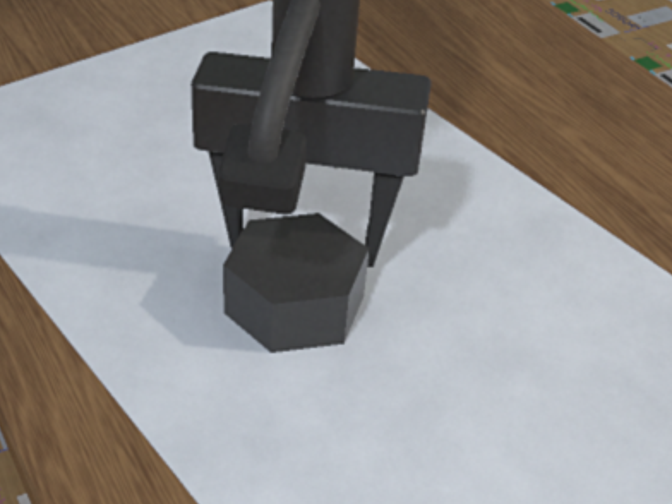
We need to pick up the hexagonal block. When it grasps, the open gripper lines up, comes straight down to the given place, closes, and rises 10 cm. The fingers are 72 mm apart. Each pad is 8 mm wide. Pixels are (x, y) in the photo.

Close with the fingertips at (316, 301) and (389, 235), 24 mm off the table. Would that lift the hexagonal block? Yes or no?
No
